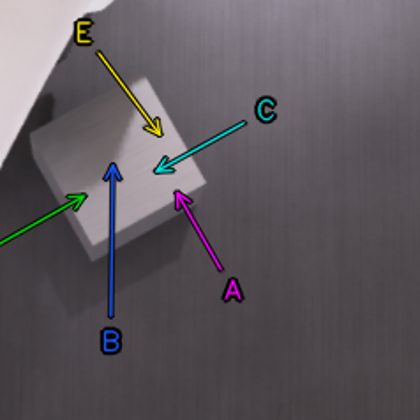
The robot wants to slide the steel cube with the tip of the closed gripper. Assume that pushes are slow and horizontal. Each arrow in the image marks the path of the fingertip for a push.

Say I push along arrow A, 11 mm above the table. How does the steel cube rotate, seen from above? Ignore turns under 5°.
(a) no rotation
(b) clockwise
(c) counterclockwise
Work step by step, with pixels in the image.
The push goes from (220, 269) to (177, 192).
In the image, it goes mostly up.
The center of mass is at (116, 169). Projected to the push's height, it's at (115, 175).
The push's line passes right of the center of mass.
Pushing up, right of the center of mass, turns it counterclockwise.
Answer: c
